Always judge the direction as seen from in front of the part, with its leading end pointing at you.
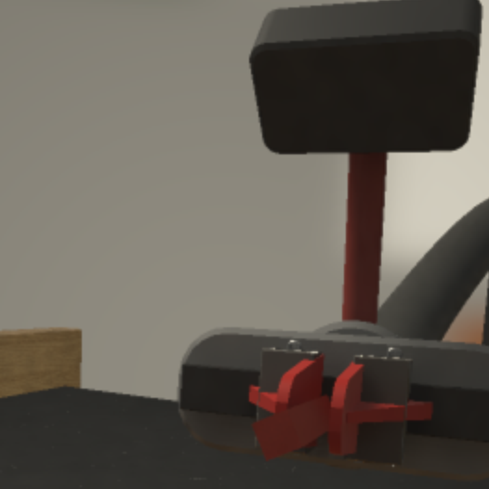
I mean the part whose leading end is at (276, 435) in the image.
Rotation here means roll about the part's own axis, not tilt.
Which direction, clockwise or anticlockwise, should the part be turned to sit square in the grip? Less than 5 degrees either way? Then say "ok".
Clockwise

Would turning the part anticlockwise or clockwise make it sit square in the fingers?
Clockwise

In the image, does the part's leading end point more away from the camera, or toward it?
Toward
